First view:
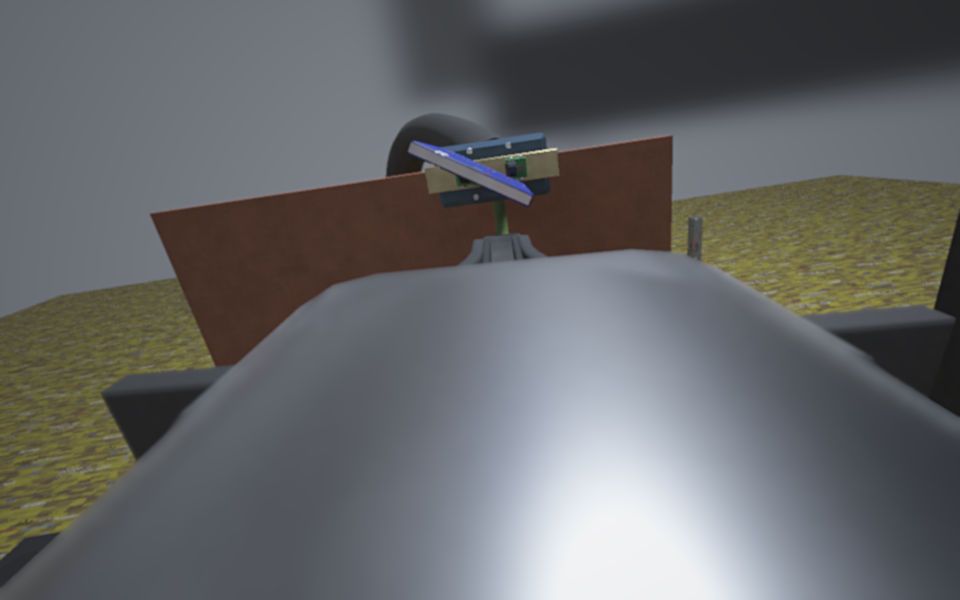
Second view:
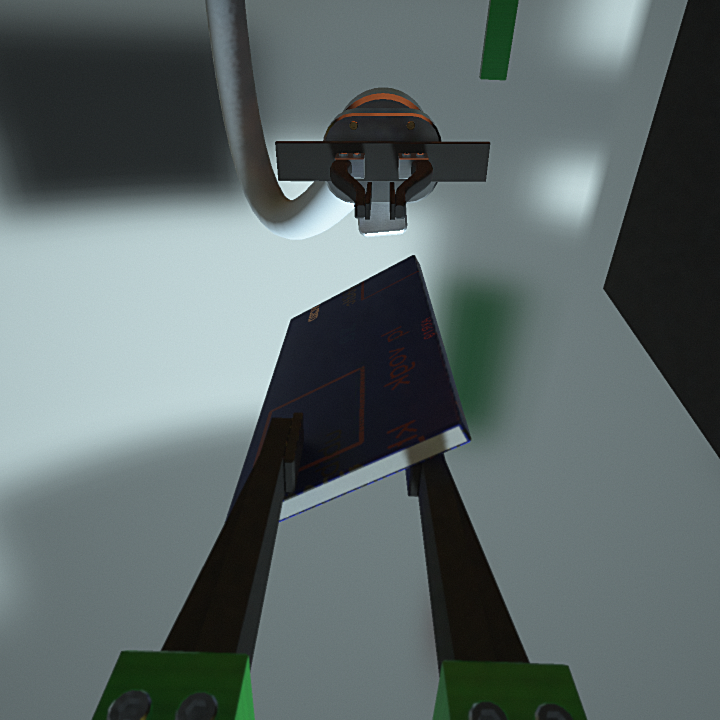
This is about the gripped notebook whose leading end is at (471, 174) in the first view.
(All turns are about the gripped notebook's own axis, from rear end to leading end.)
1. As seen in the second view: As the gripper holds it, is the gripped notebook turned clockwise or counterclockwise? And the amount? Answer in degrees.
31° counterclockwise
